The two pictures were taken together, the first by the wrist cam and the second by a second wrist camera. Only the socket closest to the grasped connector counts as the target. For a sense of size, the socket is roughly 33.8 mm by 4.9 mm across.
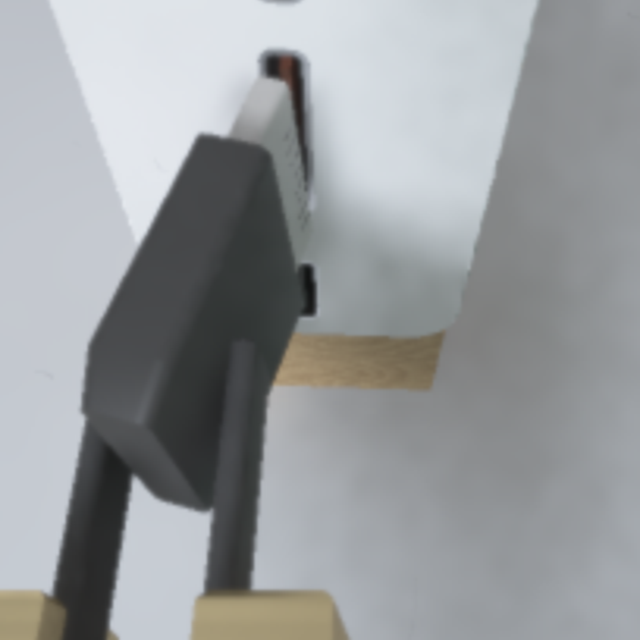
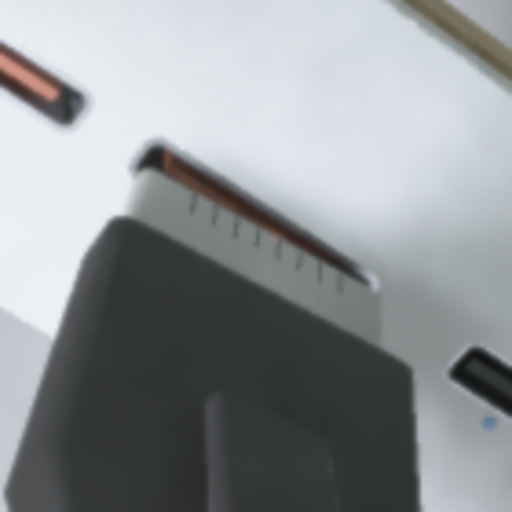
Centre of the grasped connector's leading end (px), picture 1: (287, 163)
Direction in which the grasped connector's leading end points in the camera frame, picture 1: [0.27, -0.85, 0.46]
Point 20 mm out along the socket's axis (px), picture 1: (279, 255)
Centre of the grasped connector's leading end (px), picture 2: (258, 244)
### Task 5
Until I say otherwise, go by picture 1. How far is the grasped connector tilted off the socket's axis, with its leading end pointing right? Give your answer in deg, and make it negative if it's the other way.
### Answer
15
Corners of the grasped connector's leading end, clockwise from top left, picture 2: (145, 164), (386, 295), (363, 317), (126, 190)
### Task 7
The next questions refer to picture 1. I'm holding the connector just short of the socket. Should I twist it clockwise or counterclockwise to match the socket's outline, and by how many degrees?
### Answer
Clockwise, 4 degrees.
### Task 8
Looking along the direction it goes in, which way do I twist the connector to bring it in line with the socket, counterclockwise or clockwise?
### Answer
Twist it 4° clockwise.
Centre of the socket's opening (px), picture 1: (289, 141)
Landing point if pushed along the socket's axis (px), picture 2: (256, 228)
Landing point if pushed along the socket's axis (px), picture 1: (289, 141)
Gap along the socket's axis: 4.1 mm
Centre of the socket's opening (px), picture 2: (256, 228)
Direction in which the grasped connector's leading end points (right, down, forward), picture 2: [0.14, -0.57, 0.81]
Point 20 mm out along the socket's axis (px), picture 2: (269, 314)
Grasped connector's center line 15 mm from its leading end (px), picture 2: (247, 335)
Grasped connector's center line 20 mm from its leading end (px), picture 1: (237, 276)
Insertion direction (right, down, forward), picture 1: [0.00, -0.88, 0.48]
